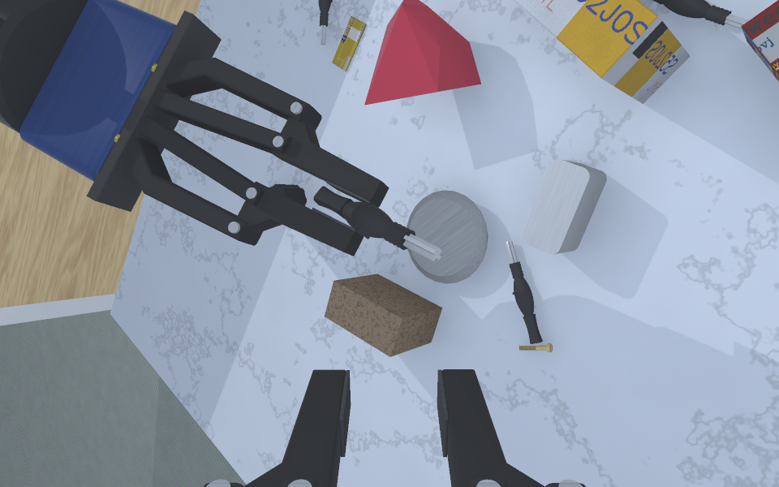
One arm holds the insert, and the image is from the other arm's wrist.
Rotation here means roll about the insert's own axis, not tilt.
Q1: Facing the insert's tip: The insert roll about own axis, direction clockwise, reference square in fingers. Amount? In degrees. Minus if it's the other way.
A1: 12
